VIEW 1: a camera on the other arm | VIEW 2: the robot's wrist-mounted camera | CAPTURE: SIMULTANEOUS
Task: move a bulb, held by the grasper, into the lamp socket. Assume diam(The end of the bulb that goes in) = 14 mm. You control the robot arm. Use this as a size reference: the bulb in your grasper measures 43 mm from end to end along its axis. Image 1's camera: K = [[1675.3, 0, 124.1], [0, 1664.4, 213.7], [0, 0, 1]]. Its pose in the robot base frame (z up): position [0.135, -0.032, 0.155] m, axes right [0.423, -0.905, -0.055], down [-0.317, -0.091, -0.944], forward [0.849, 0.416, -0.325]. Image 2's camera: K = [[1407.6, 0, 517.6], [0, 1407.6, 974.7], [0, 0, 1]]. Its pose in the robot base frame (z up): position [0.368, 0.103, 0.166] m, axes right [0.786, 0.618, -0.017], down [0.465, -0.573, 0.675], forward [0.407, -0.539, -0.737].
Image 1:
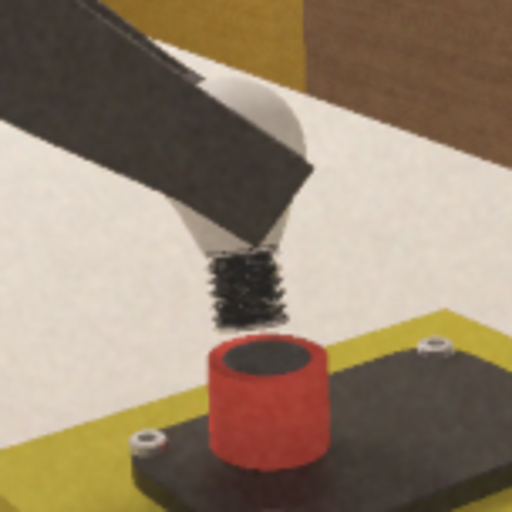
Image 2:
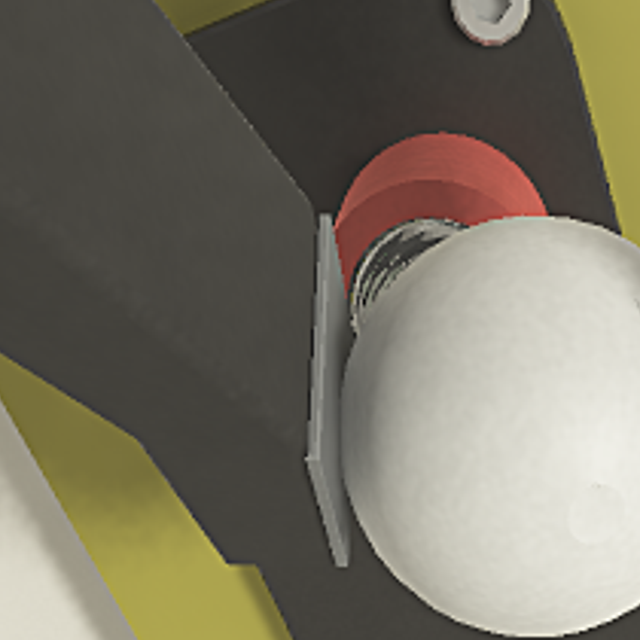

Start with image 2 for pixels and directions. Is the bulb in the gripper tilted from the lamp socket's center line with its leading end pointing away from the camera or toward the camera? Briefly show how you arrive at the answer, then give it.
Leading end at x=429, y=305
30 mm back along its center line: x=533, y=435
If it were straight, that would be at x=401, y=448
The difference has a component of 36.3 px toward the camera
At about 14.46 px/mm, that's 36.3 / 14.46 = 2.5 mm
Its rear end leans asin(2.5 / 30) = 5° that way, so its leading end points away from the camera
Final answer: away
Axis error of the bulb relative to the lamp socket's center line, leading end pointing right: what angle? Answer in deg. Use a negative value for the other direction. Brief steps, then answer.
Leading end at x=429, y=305
30 mm back along its center line: x=533, y=435
If it were straight, that would be at x=401, y=448
The difference has a component of 126.6 px right
At about 14.75 px/mm, that's 126.6 / 14.75 = 8.6 mm
Its rear end leans asin(8.6 / 30) = 17° that way, so its leading end points left
Final answer: -17
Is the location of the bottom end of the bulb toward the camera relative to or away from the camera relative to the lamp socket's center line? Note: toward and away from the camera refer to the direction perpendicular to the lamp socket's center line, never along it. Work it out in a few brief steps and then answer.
Image 2: leading end at x=429, y=305, lamp socket at x=434, y=313
Image 1: leading end at x=251, y=326, lamp socket at x=267, y=357
Let g be the gap along the axis, d the offset away from image 2's camera, and s the offset to the right in image 2
s ≈ -0.5 mm
In image 2 it looks -0.5 mm out along the axis: 0.31 g + 0.95 d + 0.01 s = -0.5
In image 1 it looks 5.4 mm out along the axis: 0.91 g + 0.02 d + 0.41 s = 5.4
Solving: g = 6.2 mm, d = -2.5 mm
Final answer: toward
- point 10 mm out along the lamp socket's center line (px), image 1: x=265, y=304
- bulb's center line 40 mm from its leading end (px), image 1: x=221, y=98
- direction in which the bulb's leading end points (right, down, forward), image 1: [0.13, 0.99, 0.04]
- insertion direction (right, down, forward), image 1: [0.05, 0.94, 0.33]
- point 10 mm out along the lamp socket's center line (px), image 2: x=427, y=353
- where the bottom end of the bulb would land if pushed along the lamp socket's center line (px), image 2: x=434, y=282
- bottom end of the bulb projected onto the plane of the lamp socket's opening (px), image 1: x=252, y=359
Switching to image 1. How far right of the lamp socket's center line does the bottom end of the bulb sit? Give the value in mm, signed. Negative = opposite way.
-2.5
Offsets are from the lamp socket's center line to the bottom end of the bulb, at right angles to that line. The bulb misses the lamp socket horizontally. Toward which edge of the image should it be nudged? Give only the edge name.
right
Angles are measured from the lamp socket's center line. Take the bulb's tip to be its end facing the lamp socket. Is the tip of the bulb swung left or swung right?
It's swung right.
